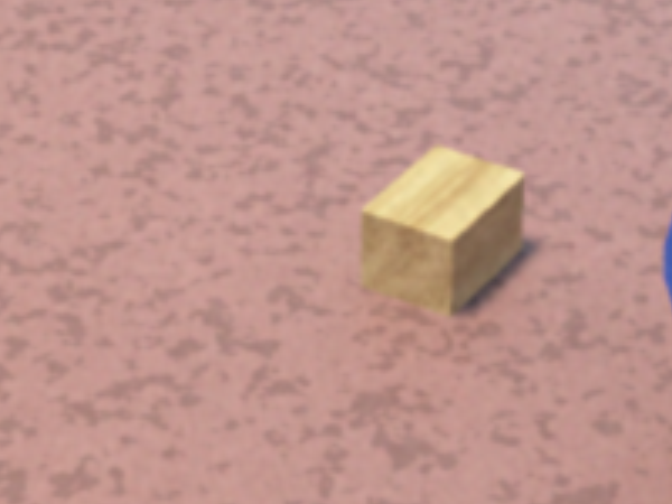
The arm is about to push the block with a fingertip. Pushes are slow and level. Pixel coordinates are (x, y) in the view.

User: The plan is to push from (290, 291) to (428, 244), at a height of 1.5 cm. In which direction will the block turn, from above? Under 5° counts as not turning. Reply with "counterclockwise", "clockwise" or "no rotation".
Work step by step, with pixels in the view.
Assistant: In the view, it goes mostly right.
The center of mass is at (443, 229). Projected to the push's height, it's at (443, 214).
The push's line passes below the center of mass.
Pushing right, below the center of mass, turns it counterclockwise.
Answer: counterclockwise
